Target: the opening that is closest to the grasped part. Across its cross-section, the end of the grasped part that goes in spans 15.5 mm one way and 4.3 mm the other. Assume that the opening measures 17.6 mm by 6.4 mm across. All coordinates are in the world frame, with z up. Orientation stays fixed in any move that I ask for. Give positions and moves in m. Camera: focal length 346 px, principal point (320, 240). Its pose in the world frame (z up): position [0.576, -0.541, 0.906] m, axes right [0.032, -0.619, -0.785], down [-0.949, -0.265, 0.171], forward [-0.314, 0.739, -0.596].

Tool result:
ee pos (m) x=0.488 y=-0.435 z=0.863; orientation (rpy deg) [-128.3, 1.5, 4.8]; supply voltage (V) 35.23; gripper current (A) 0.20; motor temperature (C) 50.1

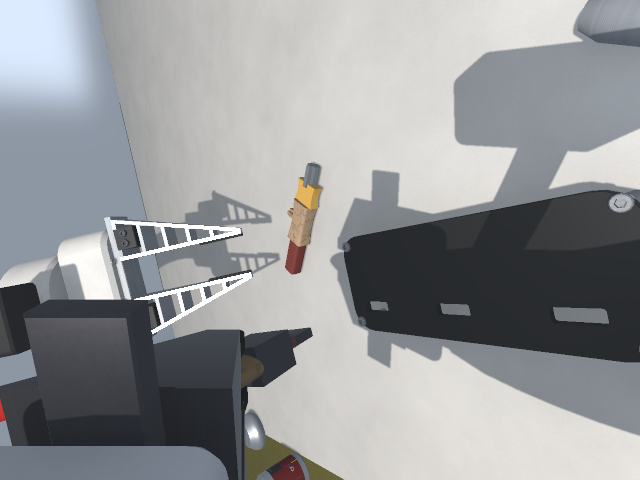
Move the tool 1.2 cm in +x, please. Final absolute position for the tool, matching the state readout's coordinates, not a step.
x=0.500 y=-0.435 z=0.863
